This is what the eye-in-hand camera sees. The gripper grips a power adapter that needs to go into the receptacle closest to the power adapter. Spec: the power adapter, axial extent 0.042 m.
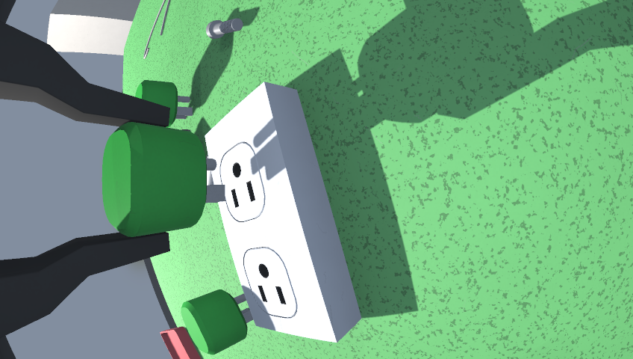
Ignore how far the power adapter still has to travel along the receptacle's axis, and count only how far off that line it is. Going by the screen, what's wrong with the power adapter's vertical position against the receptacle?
It's high
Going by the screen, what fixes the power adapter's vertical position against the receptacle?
Bring it lower
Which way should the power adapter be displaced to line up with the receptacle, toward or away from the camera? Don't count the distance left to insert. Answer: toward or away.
toward
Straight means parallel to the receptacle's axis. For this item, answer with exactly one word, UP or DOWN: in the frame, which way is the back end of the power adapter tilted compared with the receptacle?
UP
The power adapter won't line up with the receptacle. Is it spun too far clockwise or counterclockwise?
It's spun 17° too far clockwise.
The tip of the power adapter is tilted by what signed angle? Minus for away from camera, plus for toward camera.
-14°
